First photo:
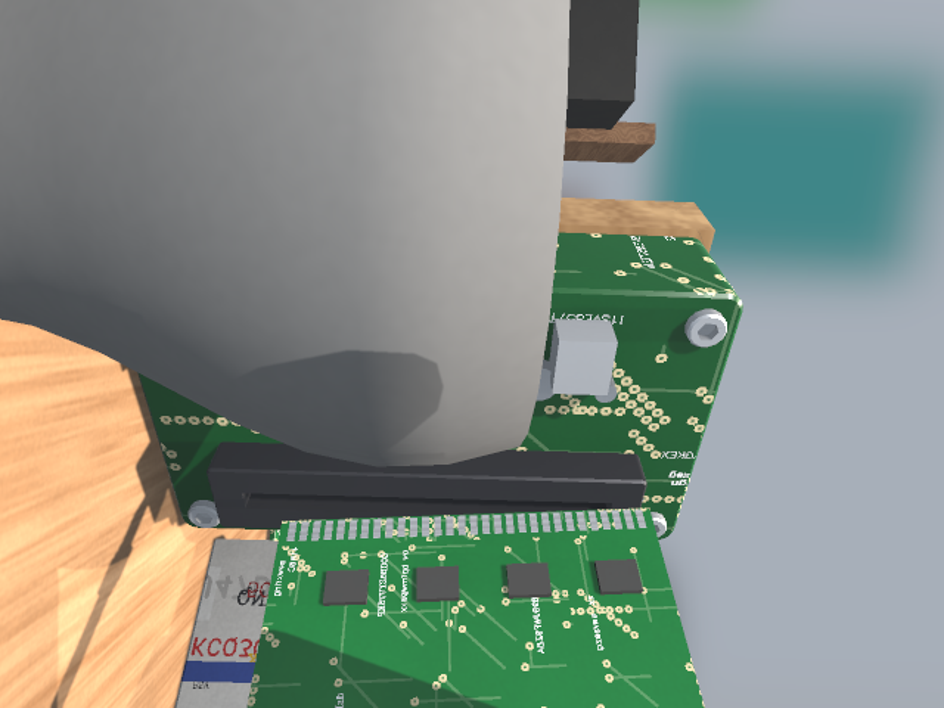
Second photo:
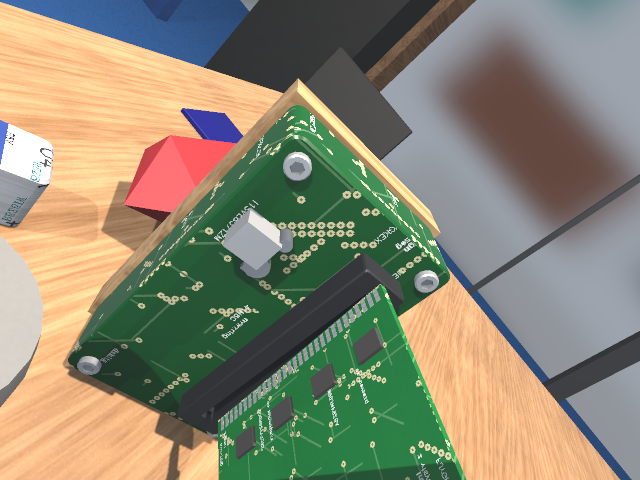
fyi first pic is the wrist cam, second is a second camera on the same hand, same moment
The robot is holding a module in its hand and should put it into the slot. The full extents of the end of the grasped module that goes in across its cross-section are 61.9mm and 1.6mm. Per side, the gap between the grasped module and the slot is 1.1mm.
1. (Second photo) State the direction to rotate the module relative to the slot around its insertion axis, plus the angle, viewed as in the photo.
clockwise, 2°
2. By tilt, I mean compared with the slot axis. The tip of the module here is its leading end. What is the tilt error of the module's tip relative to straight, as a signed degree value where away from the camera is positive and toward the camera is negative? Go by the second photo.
-4°
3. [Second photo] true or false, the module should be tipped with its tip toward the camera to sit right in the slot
false
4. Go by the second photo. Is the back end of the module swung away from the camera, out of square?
Yes
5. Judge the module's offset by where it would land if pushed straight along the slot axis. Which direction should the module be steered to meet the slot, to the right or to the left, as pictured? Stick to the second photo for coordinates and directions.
It should be steered to the left.
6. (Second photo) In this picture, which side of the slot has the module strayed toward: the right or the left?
It has strayed toward the right.
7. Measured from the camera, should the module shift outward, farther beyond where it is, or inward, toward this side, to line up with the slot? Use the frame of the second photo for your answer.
Outward
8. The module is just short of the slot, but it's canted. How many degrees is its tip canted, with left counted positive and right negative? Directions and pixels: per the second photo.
+9°
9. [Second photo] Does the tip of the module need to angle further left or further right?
Further right
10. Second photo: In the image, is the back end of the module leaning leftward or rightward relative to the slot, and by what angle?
Rightward, 9°
